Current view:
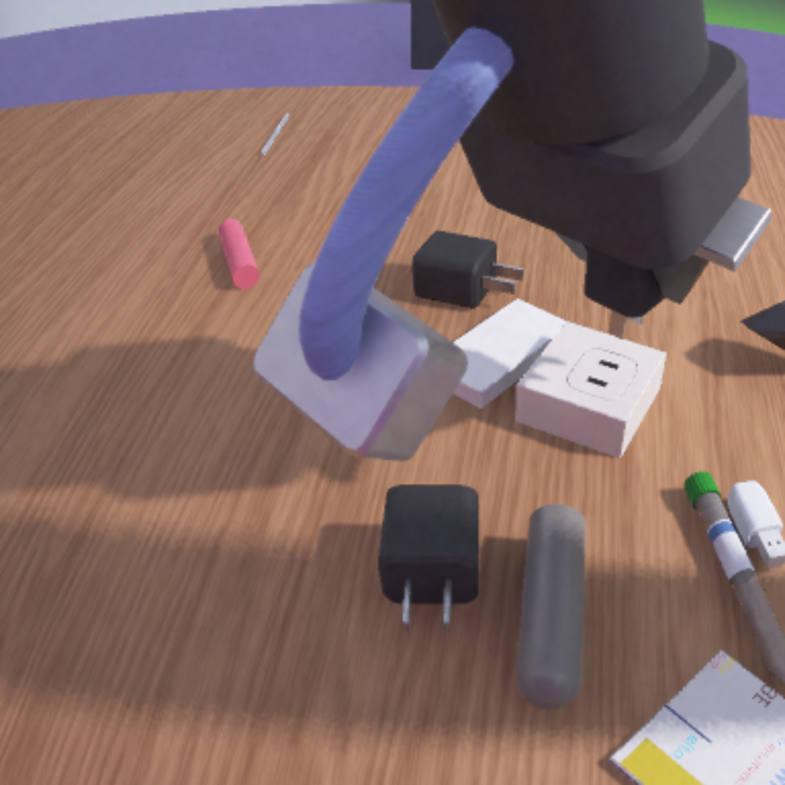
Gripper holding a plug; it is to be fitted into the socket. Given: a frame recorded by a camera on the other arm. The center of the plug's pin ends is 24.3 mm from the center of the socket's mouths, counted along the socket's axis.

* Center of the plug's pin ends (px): (625, 329)
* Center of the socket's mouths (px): (603, 373)
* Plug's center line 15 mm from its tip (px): (629, 296)
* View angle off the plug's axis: 54.0 degrees
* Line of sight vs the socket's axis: 51.3 degrees
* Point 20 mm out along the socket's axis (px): (607, 333)
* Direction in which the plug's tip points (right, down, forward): [-0.06, 0.70, 0.71]
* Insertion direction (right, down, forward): [-0.07, 0.71, 0.70]
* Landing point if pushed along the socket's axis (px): (618, 377)
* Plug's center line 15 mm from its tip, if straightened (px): (629, 296)

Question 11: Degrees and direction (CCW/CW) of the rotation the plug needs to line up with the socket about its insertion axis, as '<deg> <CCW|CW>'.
13.2 CCW

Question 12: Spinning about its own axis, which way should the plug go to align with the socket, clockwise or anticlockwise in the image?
It should go anticlockwise.

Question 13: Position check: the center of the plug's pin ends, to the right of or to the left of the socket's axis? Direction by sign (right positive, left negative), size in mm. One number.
6.5

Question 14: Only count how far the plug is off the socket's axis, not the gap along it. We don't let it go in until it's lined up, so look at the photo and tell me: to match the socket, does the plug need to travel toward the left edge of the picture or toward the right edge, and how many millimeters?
Toward the left edge, 6.5 mm

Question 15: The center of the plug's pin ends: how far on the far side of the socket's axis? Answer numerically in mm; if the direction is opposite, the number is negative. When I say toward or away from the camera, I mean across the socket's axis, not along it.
-1.6
